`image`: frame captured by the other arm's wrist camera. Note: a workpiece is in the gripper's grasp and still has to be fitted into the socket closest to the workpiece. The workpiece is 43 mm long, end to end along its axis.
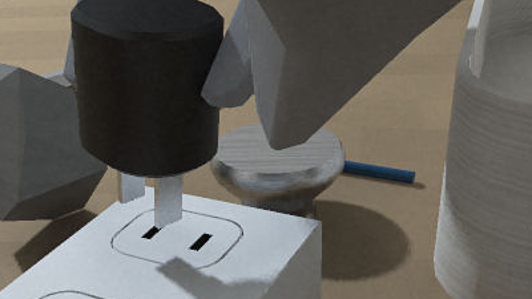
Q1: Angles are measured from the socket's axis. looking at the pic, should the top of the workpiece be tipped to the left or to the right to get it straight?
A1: left

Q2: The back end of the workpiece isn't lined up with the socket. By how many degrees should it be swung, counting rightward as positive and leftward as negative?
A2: -6°

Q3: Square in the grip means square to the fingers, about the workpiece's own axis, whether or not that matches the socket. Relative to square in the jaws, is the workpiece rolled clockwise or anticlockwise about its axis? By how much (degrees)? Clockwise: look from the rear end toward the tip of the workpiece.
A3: clockwise, 10°
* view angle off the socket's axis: 59°

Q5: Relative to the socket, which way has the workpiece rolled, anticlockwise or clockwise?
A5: clockwise

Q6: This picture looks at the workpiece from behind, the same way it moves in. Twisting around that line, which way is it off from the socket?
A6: Clockwise.
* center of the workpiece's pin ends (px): (149, 211)
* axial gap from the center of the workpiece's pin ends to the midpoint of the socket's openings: 9.8 mm

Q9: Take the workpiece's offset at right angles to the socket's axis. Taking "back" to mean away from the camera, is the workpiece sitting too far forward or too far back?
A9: too far forward
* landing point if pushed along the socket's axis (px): (154, 249)
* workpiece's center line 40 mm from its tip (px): (147, 27)
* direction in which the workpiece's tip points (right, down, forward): [-0.03, 0.82, 0.58]

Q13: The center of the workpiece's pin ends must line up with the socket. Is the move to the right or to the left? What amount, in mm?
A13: right, 5.4 mm

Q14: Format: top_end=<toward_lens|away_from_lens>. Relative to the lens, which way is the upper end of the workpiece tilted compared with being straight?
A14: top_end=toward_lens

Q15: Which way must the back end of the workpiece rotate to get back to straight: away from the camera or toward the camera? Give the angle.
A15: Away from the camera, 3°
